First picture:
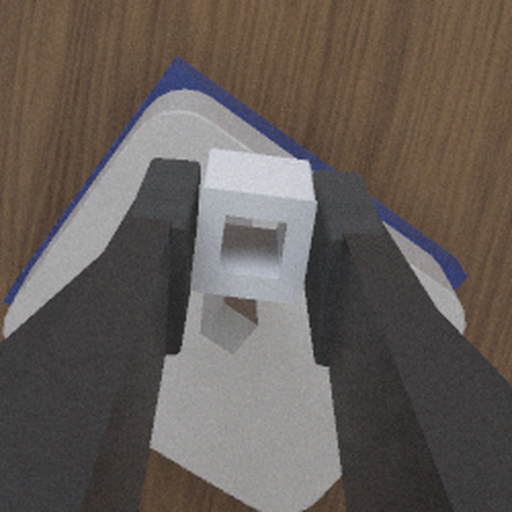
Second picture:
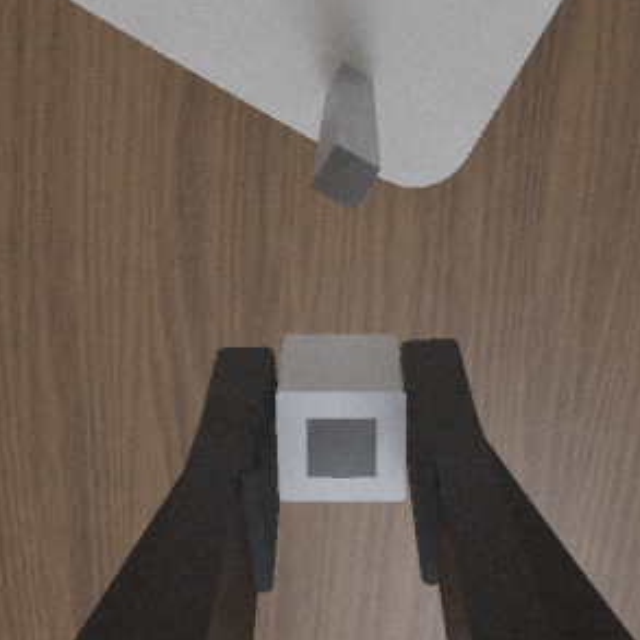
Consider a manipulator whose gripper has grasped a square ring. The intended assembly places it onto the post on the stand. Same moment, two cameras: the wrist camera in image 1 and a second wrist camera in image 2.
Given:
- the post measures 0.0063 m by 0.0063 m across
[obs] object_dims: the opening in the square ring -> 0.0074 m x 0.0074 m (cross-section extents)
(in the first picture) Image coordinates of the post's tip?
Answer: (228, 329)
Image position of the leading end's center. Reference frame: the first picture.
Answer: (253, 201)
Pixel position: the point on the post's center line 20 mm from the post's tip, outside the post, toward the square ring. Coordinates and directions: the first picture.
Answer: (227, 393)
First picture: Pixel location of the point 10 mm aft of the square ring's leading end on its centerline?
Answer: (252, 228)
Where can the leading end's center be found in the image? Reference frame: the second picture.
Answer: (340, 384)
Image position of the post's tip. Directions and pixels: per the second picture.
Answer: (345, 177)
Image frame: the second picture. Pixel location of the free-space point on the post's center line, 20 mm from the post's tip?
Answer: (343, 230)
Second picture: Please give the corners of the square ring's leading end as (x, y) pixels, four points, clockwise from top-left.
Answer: (283, 332), (397, 333), (395, 433), (285, 433)
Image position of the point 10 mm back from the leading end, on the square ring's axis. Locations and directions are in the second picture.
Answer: (341, 422)
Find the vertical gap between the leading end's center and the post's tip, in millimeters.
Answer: 8.9
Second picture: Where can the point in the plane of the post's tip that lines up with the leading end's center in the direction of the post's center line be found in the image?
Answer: (341, 353)
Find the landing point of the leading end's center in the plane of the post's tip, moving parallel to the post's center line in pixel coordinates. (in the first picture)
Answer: (252, 182)
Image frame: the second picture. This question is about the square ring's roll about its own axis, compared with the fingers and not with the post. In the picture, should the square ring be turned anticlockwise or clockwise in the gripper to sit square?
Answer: anticlockwise
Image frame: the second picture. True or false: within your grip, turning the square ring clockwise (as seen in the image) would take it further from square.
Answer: True
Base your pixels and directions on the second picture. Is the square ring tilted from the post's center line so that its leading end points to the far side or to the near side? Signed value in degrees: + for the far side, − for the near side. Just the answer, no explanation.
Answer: 2.5
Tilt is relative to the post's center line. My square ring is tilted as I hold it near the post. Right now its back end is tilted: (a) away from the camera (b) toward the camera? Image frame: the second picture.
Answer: b
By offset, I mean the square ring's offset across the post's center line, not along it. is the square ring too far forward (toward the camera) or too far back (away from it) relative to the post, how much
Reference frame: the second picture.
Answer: too far back, 23.7 mm
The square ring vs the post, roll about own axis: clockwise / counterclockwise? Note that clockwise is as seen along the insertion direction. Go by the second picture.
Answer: Counterclockwise
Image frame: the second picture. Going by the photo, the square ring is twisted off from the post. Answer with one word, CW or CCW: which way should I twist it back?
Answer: CW
